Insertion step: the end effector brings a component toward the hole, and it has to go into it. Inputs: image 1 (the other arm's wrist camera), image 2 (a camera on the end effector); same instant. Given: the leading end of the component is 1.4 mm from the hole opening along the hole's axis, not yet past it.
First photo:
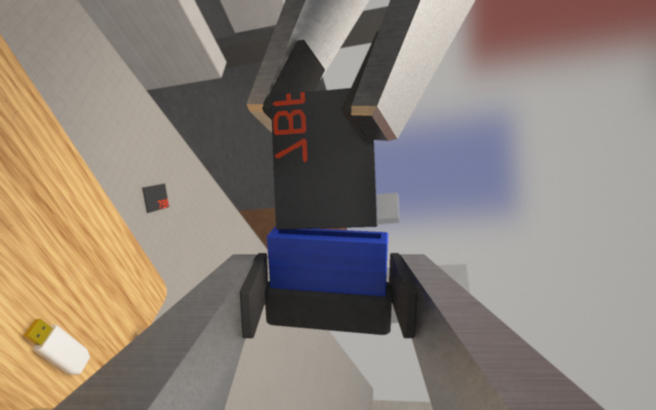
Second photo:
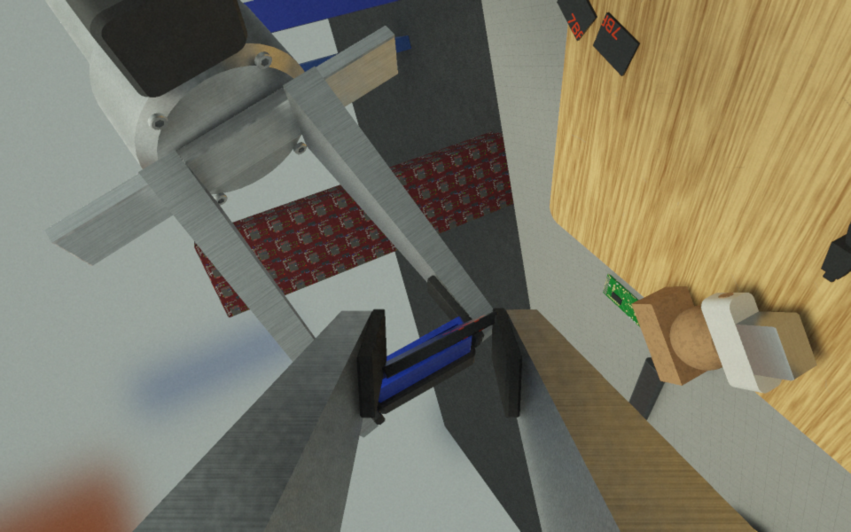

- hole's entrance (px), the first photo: [327, 233]
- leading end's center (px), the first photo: [326, 228]
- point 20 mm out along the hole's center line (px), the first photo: [326, 149]
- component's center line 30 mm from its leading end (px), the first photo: [321, 100]
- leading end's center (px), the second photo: [417, 350]
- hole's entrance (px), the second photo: [417, 353]
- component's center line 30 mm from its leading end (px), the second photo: [441, 343]
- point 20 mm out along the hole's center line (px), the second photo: [411, 327]
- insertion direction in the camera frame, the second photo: [0.05, 0.42, 0.91]
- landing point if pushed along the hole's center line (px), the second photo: [418, 351]
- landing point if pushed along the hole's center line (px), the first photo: [326, 233]
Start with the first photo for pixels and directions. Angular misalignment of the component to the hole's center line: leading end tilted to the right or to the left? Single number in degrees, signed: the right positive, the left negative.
1
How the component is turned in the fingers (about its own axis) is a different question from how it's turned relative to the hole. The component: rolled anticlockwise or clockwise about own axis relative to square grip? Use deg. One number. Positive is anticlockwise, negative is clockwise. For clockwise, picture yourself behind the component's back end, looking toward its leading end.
27
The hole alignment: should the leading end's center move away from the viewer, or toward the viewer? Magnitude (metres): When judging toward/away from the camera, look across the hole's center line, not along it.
0.000 m
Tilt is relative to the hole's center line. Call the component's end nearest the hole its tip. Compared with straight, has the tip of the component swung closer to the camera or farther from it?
closer
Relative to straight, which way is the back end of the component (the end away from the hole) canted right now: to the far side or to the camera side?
Far side
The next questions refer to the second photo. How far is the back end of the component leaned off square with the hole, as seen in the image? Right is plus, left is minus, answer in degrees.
9°
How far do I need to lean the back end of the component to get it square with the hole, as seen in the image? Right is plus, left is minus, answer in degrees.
-9°
